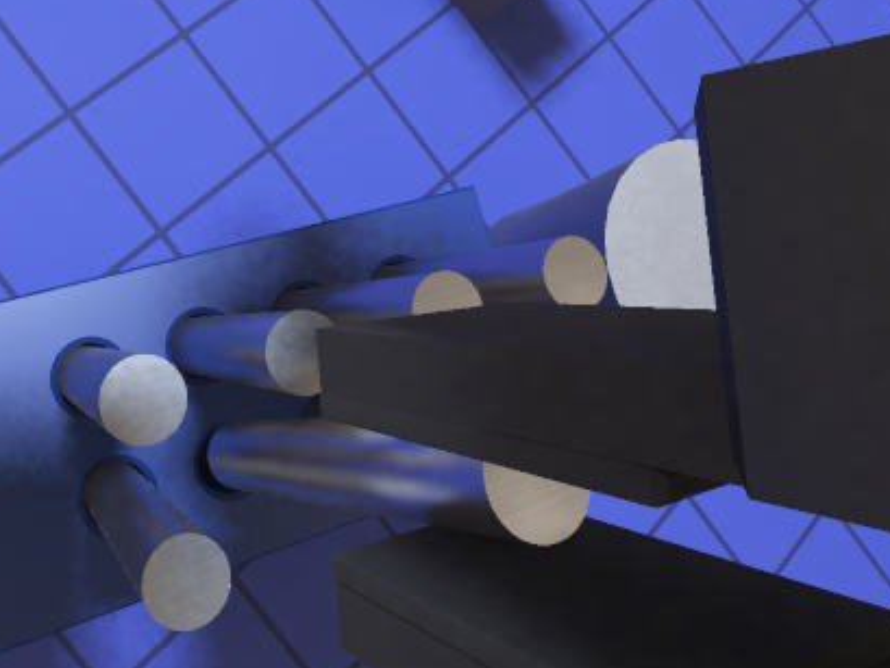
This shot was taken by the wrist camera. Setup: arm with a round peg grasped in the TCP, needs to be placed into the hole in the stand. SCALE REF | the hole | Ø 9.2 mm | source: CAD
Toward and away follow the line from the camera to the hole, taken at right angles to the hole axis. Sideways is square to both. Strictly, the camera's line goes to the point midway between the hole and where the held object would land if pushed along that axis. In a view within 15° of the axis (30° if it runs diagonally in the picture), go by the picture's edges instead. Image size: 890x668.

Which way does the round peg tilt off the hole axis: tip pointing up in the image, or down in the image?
down

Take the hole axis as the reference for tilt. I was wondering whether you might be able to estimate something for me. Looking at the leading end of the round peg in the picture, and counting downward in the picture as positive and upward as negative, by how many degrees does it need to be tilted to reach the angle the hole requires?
-7°

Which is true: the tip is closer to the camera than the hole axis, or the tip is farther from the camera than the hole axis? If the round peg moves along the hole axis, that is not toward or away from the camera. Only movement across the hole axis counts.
closer

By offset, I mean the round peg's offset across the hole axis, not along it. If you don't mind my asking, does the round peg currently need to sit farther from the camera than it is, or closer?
farther

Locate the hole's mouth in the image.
[231, 460]

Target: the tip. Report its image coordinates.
[238, 454]

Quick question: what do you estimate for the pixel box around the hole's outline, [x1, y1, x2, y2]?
[199, 426, 262, 494]

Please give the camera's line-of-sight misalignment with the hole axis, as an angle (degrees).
19 deg

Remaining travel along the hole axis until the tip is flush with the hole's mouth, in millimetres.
12 mm

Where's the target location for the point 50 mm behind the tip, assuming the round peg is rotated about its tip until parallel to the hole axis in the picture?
[463, 563]

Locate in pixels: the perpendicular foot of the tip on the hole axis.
[258, 474]

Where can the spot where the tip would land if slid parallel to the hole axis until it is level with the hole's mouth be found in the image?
[213, 442]
